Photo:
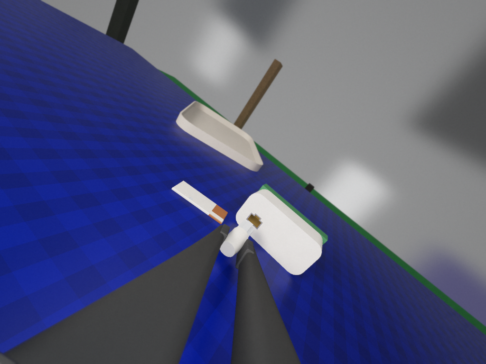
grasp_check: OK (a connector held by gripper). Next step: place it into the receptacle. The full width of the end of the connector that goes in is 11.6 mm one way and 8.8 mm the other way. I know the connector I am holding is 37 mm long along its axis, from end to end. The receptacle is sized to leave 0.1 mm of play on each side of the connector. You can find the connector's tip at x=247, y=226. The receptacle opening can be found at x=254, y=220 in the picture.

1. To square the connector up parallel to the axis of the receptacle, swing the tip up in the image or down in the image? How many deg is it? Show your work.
Tip at x=247, y=226
30 mm back along its center line: x=231, y=244
If it were straight, that would be at x=232, y=240
The difference has a component of 3.8 px down in the image
At about 1.31 px/mm, that's 3.8 / 1.31 = 2.9 mm
Its back end leans asin(2.9 / 30) = 6° that way, so its tip points up in the image
=> down, 6°
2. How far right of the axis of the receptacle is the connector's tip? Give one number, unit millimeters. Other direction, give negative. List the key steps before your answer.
Tip at x=247, y=226, receptacle at x=254, y=220
Gap along the axis ≈ 14.6 mm
Pushed straight in, it lands at x=253, y=221
Its miss has a component of 0.5 px left
Scale that way ≈ 1.03 px/mm
Offset = 0.5 / 1.03 = 0.5 mm
=> -0.5
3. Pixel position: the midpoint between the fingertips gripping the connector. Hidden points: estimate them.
x=233, y=241
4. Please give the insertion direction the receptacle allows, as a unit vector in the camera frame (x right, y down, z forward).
[0.40, -0.13, 0.91]
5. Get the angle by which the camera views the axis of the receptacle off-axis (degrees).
27°
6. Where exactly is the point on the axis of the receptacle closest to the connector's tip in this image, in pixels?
x=248, y=226
